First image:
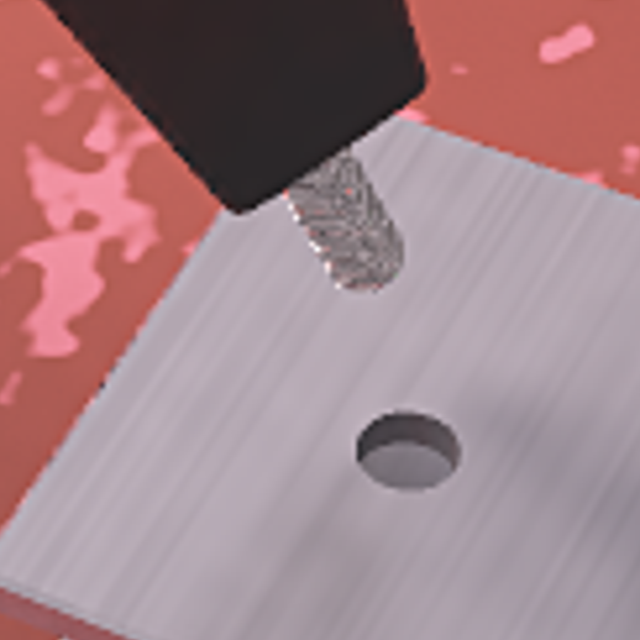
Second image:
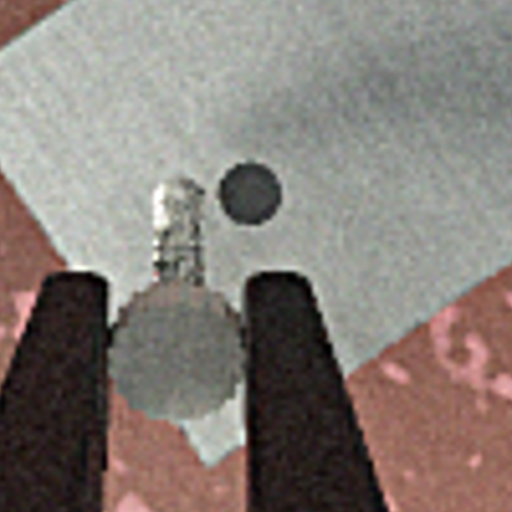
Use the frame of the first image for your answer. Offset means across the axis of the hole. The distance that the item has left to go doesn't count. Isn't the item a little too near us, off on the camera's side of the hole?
No
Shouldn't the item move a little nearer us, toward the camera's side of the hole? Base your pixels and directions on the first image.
Yes
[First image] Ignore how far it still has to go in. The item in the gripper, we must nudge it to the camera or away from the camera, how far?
To the camera, 4.1 mm.
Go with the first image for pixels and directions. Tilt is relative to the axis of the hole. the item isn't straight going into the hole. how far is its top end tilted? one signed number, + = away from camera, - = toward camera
-17°
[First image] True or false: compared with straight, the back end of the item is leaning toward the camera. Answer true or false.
true
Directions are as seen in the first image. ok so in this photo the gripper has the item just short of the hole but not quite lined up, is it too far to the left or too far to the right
too far to the left
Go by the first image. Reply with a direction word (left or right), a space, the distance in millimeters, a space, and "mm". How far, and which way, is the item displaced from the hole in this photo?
left 2.7 mm
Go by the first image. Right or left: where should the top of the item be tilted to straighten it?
right
